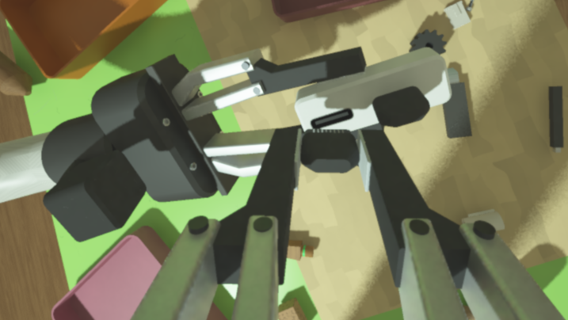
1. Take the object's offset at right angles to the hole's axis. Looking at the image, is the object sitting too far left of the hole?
Yes

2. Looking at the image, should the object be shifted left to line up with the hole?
No

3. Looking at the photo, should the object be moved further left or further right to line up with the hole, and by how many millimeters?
Further right, 2.3 mm

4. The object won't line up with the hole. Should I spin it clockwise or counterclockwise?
Spin it 20° counterclockwise.

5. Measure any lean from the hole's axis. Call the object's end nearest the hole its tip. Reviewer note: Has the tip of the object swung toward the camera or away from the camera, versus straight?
The tip has swung 4° away from the camera.

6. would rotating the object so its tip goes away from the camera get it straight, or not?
no

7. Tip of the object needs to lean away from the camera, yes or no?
No
